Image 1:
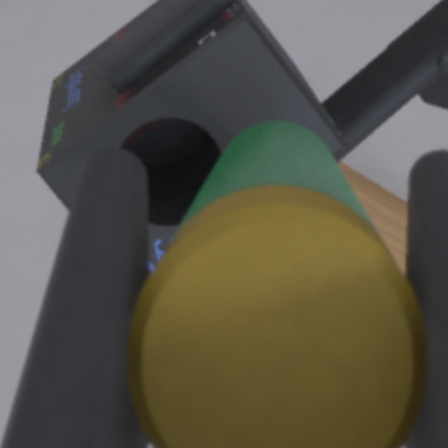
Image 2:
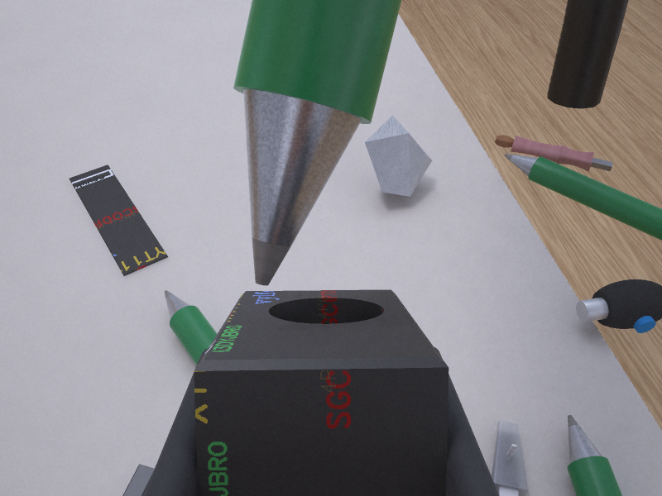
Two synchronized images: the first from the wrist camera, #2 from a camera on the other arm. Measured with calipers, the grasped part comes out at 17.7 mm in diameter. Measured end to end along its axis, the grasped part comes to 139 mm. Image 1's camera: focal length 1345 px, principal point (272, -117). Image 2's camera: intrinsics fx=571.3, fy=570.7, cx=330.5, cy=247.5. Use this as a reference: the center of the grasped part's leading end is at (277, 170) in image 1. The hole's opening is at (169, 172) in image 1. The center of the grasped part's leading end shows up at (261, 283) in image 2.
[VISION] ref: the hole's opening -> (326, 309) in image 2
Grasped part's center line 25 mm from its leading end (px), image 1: (277, 184)
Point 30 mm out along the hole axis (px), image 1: (178, 233)
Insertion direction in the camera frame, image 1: [-0.12, -0.08, 0.99]
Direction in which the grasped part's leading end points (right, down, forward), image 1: [0.00, 0.13, 0.99]
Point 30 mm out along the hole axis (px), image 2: (325, 116)
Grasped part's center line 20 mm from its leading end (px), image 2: (296, 133)
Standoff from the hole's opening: 6.9 mm
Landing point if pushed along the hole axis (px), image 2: (262, 334)
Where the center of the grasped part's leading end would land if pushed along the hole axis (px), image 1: (271, 158)

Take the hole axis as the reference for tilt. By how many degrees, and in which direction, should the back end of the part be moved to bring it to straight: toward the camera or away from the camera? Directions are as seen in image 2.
2.0°, away from the camera

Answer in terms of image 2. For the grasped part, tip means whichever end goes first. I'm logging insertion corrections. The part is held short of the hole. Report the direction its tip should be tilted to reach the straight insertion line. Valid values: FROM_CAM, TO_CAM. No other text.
TO_CAM

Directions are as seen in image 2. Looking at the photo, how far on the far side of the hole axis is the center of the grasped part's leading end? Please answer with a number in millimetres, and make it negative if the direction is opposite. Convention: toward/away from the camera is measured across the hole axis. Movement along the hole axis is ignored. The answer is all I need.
-14.3

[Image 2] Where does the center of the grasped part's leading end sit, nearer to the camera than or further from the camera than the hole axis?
Nearer

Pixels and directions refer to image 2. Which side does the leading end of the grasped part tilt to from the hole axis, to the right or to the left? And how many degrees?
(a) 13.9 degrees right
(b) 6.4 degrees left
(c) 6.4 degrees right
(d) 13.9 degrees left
d
